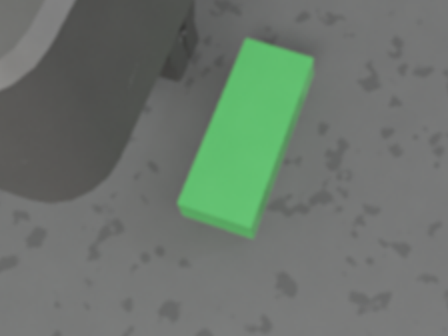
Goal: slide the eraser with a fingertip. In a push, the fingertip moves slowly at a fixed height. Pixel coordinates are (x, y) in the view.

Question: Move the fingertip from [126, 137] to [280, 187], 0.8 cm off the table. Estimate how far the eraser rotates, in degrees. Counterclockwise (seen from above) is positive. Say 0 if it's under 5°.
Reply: 51
